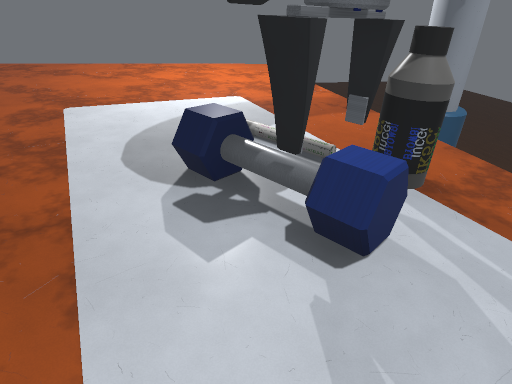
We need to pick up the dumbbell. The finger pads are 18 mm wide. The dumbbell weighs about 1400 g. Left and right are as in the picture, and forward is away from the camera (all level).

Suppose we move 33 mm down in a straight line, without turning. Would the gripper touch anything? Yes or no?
Yes
